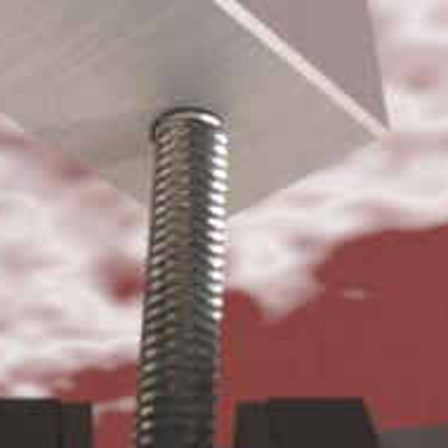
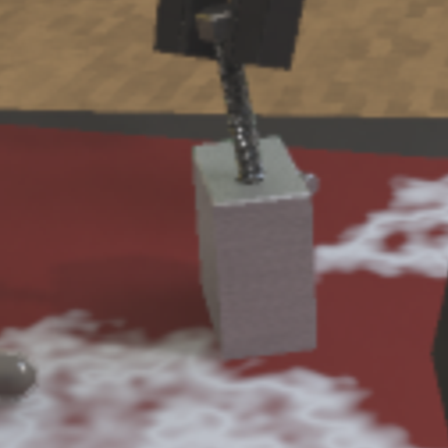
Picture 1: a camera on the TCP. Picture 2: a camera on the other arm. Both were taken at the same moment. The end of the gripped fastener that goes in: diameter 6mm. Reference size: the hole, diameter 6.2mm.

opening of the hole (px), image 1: x=187, y=132
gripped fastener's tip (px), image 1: x=192, y=131
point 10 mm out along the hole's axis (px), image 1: x=192, y=232
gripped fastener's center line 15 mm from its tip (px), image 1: x=182, y=295
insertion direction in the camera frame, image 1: [0.00, -0.82, 0.58]
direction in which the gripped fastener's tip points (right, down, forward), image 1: [0.09, -0.86, 0.50]
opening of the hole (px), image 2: x=249, y=179
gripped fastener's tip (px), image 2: x=252, y=176
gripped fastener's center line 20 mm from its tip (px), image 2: x=235, y=92
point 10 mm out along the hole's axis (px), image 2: x=246, y=136
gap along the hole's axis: 0 mm
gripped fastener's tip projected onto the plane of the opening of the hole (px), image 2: x=252, y=178
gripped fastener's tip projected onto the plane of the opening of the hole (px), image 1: x=191, y=127
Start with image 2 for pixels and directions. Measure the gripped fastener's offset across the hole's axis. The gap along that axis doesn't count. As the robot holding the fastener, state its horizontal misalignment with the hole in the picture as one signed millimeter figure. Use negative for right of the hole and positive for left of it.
-1 mm
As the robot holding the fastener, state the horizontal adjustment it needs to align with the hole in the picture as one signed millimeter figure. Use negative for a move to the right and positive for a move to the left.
+1 mm
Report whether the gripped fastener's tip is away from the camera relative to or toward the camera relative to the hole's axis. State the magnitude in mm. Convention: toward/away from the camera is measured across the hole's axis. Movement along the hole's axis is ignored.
0 mm
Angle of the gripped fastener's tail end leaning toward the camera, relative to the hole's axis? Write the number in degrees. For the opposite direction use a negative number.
1.1
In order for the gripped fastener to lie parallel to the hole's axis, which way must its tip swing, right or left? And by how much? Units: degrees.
6.9 deg left
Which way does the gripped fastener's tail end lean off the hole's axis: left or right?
left
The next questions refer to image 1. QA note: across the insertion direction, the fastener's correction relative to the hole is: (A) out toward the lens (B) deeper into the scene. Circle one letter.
B
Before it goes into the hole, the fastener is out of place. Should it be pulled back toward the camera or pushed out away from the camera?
Pushed out
